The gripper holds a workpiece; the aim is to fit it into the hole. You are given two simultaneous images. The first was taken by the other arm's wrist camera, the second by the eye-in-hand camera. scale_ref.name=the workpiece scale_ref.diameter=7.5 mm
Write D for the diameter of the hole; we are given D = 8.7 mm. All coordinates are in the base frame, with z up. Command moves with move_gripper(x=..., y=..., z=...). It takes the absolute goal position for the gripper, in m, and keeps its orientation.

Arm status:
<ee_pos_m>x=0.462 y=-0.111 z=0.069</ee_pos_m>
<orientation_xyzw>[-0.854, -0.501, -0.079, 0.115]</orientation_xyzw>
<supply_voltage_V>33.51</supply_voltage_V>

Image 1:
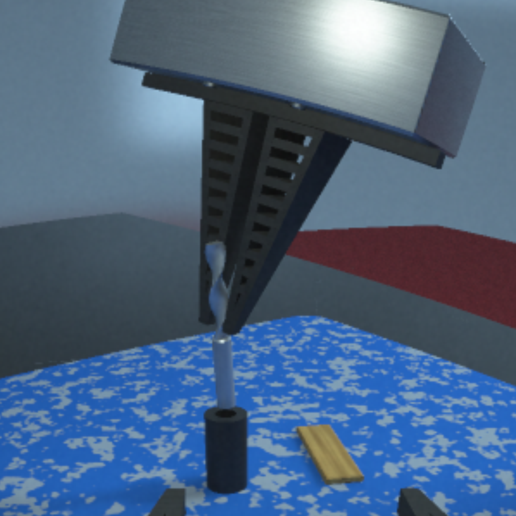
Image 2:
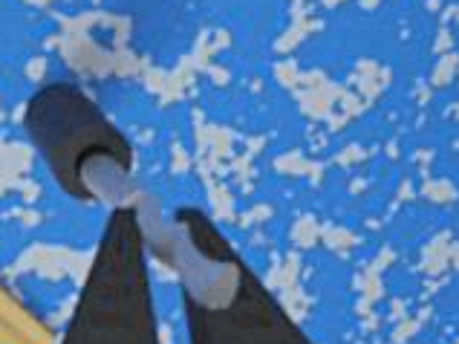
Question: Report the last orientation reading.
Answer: [-0.854, -0.501, -0.079, 0.115]
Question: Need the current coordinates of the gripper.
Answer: x=0.462 y=-0.111 z=0.069
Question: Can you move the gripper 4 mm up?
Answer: move_gripper(x=0.462, y=-0.111, z=0.073)
